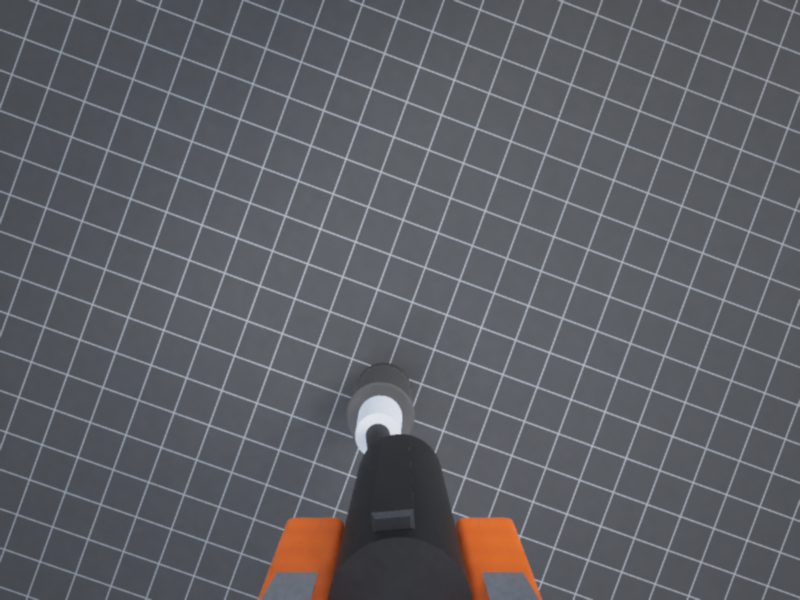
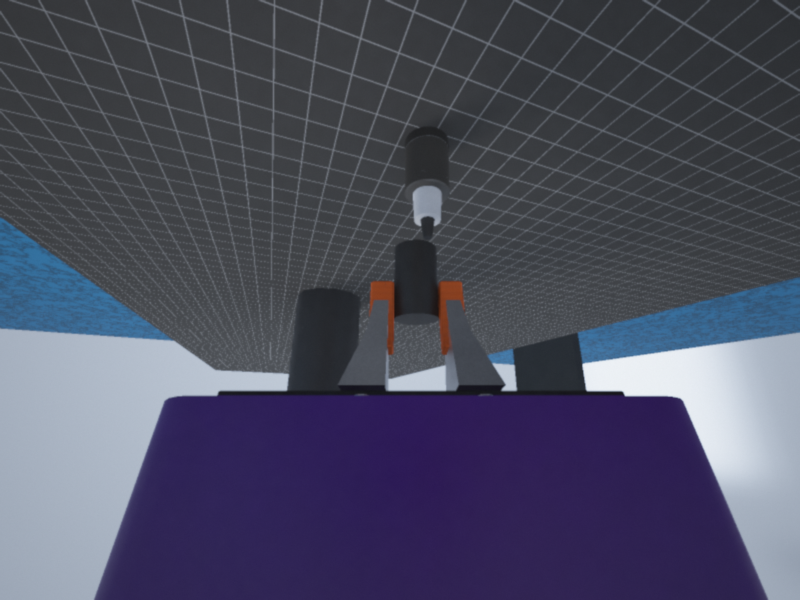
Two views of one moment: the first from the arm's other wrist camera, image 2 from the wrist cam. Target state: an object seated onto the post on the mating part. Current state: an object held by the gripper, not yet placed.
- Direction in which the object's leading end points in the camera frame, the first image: [0.00, -0.01, 1.00]
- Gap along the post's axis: 0.65 cm
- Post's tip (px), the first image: [375, 451]
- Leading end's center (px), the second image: [415, 249]
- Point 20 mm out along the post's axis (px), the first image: [369, 506]
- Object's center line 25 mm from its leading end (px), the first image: [400, 572]
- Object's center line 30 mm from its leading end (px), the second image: [416, 318]
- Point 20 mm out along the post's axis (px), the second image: [428, 281]

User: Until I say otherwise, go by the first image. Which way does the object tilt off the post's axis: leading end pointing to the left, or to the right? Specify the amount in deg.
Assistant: Right, 1°

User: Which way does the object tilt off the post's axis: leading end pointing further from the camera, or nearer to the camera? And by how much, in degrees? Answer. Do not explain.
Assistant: 0°

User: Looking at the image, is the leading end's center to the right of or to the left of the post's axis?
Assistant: Right

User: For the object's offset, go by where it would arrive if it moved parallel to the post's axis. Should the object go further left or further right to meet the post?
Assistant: left
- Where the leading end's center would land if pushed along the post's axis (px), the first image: [399, 459]
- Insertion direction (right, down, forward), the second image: [0.01, -0.95, 0.31]
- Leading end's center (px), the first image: [400, 474]

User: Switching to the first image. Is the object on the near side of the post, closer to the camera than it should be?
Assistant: No
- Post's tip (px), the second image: [427, 237]
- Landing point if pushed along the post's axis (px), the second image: [415, 235]

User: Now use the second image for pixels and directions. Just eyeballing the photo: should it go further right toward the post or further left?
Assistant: It should go further right.
